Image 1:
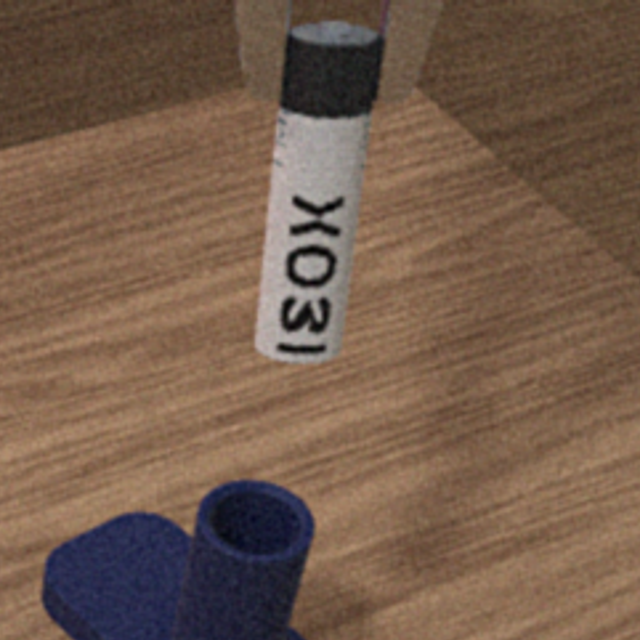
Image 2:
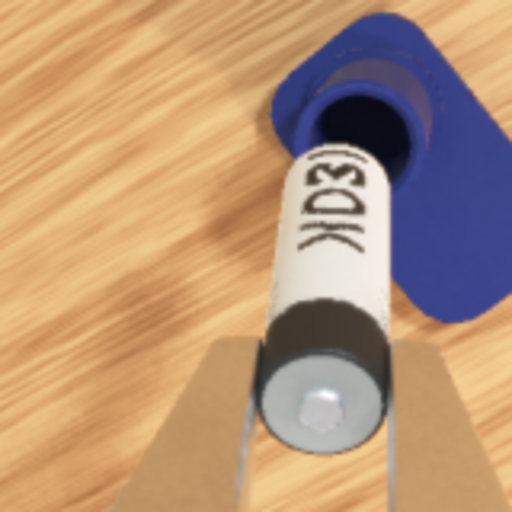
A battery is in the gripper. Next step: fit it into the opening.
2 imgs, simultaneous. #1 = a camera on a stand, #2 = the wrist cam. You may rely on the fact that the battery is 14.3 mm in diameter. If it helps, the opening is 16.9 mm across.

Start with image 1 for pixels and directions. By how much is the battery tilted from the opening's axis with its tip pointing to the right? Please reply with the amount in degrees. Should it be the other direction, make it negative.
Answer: 7

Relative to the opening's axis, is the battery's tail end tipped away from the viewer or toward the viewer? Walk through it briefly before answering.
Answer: If it were straight, the battery would be seen about 53° from end-on
It's seen about 68° from end-on
Its tail end leans 68 - 53 = 15° away from the viewer, so its tip points toward the viewer
Answer: Away
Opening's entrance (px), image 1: (256, 518)
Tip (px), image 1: (297, 348)
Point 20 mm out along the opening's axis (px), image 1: (276, 435)
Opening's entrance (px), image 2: (358, 146)
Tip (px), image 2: (336, 190)
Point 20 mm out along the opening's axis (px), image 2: (348, 168)
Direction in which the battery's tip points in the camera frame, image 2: [0.02, -0.55, 0.83]
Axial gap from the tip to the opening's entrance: 39.2 mm
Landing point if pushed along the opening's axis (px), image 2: (359, 144)
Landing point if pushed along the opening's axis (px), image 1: (256, 519)
